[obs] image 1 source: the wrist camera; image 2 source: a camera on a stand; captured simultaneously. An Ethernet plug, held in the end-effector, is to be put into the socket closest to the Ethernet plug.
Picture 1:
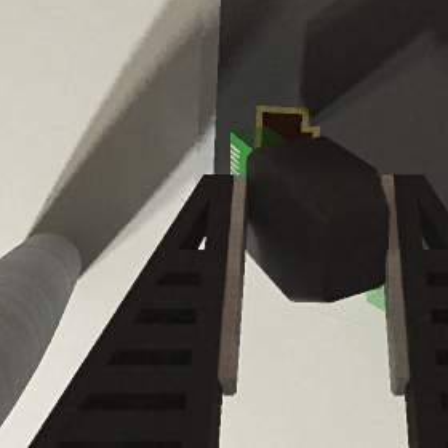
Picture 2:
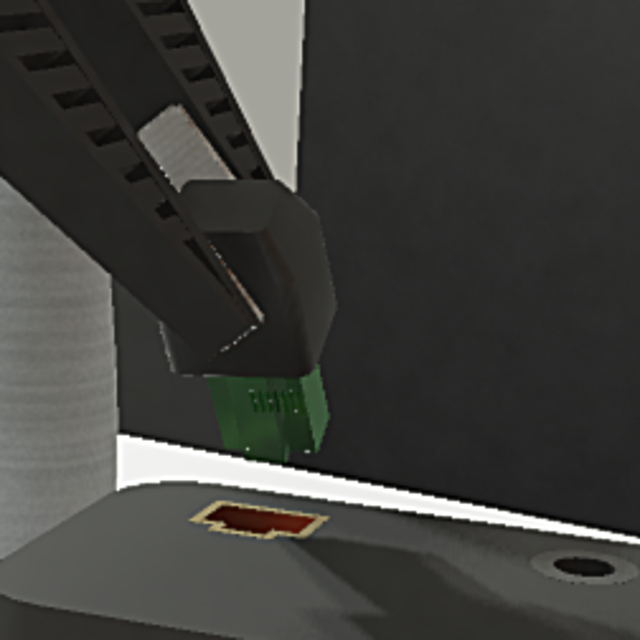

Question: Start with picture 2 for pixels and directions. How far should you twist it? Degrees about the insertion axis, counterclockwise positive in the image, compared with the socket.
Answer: -3

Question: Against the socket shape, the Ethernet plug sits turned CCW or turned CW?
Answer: CCW

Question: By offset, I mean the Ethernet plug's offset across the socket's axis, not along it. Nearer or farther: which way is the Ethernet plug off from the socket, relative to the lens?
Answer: Farther

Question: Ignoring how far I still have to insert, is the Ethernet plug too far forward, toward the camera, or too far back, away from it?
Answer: It's too far back.

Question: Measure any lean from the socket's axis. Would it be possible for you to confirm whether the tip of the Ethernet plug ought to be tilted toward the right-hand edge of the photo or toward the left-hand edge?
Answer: It ought to be tilted toward the left-hand edge.

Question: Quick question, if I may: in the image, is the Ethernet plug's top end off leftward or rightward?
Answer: It is off 12° leftward.

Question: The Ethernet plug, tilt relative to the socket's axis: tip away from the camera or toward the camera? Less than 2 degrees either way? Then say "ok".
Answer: away

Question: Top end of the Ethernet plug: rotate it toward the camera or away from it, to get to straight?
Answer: Away
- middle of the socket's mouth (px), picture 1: (280, 145)
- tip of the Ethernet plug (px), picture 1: (247, 160)
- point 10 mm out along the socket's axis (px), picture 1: (278, 162)
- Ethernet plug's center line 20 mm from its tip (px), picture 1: (303, 207)
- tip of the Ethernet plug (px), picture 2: (277, 433)
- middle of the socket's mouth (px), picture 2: (259, 519)
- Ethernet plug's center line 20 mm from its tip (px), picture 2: (247, 306)
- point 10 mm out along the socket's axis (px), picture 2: (263, 438)
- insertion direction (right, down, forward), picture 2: [-0.05, 0.99, 0.15]
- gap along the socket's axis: 9.4 mm
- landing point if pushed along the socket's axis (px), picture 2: (273, 507)
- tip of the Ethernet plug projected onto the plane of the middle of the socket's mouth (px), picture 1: (252, 144)

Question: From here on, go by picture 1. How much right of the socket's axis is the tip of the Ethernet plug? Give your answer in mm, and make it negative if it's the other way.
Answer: -5.2

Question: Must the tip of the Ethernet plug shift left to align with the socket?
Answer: no
